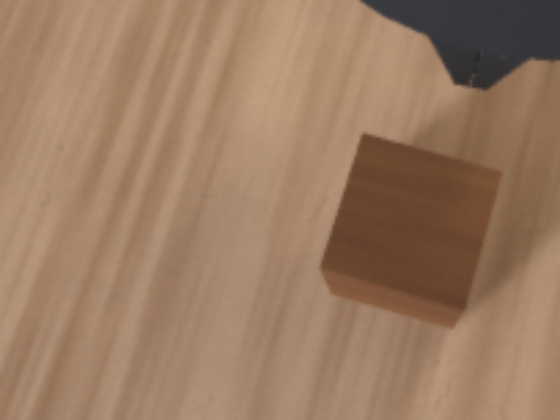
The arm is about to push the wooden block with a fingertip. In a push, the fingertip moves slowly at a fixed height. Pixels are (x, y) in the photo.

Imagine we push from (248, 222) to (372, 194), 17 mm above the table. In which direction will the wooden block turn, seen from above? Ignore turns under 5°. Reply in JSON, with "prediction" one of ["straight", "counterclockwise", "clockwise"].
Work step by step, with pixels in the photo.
In the photo, it goes mostly right.
The center of mass is at (410, 237).
The push's line passes above the center of mass.
Pushing right, above the center of mass, turns it clockwise.
Answer: {"prediction": "clockwise"}
